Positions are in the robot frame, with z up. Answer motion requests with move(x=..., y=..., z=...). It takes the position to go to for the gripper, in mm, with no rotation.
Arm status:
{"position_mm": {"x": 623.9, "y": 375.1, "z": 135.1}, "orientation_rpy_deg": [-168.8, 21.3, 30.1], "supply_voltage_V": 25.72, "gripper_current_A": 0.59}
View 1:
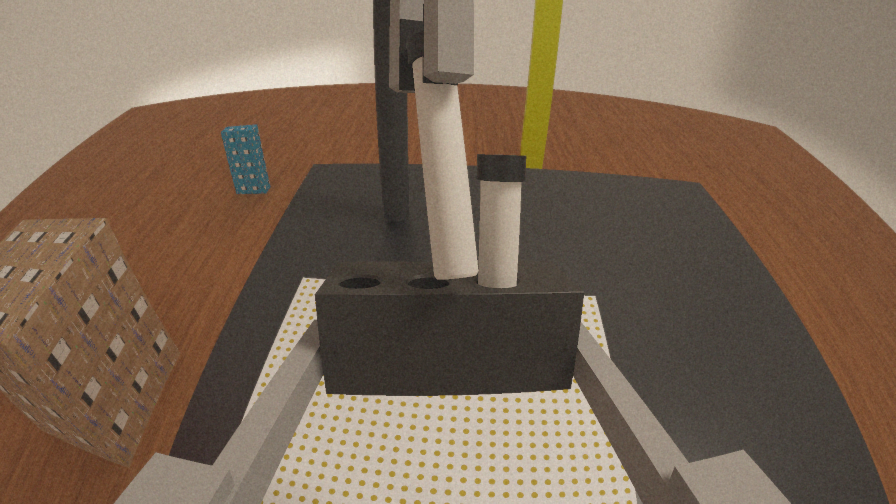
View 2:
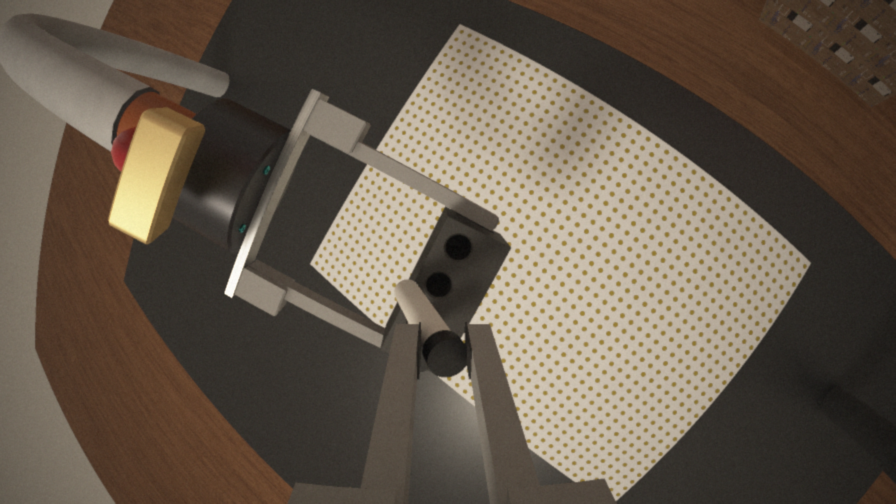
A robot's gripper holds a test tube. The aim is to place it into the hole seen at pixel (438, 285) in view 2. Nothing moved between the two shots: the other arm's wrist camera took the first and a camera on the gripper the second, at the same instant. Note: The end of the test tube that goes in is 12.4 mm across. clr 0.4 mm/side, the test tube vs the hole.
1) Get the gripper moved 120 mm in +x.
move(x=743.9, y=375.1, z=135.1)
